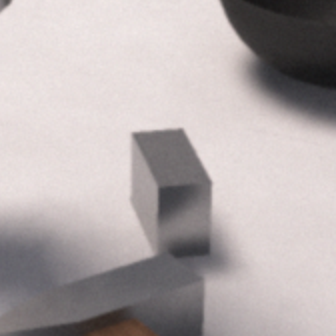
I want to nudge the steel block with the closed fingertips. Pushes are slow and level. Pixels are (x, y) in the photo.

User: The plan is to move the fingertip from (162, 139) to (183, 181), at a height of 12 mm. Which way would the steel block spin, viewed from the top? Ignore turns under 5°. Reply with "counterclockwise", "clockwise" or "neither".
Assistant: clockwise

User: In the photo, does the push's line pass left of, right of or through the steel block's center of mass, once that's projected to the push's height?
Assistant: Right of it

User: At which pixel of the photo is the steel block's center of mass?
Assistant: (169, 192)
